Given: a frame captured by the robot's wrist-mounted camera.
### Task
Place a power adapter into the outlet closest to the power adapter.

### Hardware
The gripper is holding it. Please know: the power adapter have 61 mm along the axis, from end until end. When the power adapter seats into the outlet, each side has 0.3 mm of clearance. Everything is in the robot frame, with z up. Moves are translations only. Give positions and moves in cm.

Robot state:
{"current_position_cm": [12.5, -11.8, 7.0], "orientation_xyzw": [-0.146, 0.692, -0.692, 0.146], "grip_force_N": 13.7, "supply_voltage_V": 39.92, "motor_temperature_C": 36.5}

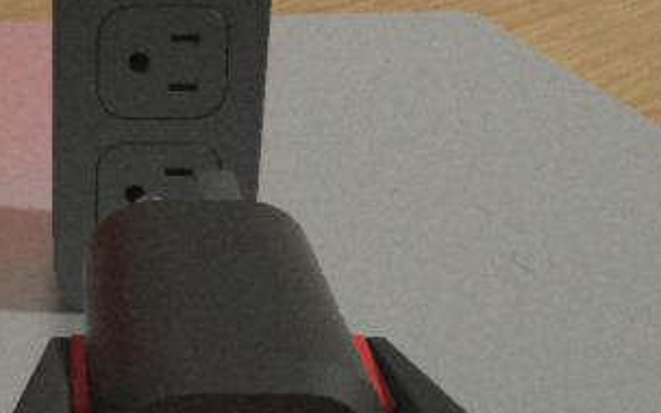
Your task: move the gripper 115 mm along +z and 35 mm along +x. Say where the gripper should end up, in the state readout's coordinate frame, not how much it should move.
[16.0, -11.8, 18.5]
